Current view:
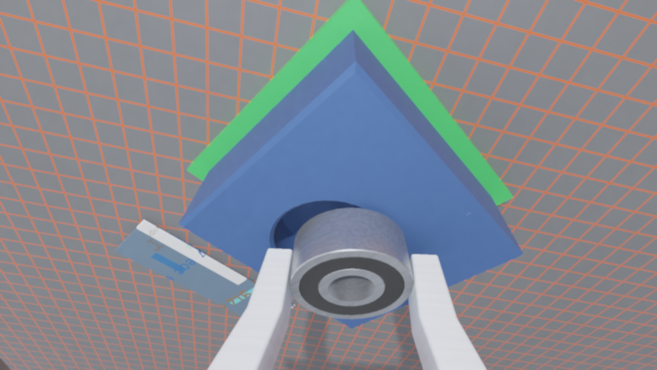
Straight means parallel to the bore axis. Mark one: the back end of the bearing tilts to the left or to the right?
right

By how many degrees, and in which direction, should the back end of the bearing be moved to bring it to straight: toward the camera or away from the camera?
2°, toward the camera

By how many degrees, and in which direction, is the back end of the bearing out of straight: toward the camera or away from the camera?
2°, away from the camera

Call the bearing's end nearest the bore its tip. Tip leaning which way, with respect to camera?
Toward the camera.

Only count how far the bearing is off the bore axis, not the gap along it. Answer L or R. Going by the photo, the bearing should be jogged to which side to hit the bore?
L

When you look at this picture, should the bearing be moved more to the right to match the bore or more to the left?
left
